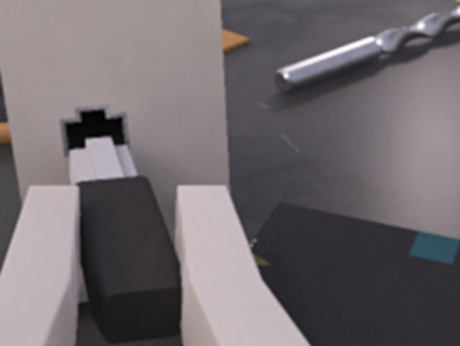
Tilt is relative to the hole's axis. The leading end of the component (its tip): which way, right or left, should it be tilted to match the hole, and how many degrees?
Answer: Right, 6.2°
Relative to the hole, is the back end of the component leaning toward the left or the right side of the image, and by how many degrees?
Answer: Toward the right side, 6.2 degrees
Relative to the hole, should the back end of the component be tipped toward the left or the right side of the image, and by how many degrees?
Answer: Toward the left side, 6.2 degrees
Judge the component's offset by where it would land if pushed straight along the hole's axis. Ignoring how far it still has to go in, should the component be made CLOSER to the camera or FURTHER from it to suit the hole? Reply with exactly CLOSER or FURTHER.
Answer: CLOSER
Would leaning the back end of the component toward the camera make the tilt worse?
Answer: No
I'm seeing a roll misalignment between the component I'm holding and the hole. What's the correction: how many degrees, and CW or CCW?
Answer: 5.6° CCW
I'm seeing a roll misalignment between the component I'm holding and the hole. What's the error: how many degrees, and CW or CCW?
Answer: 5.6° CW
